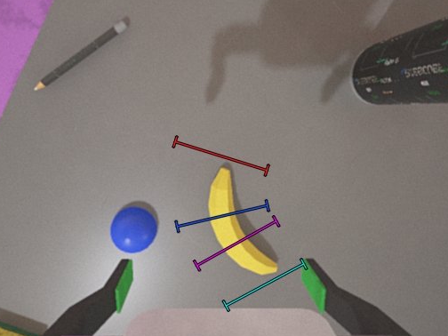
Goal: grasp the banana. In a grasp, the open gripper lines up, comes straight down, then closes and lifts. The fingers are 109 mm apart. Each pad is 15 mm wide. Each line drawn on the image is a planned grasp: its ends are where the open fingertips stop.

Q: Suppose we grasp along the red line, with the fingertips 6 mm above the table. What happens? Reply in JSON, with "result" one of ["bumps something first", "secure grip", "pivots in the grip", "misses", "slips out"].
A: {"result": "misses"}
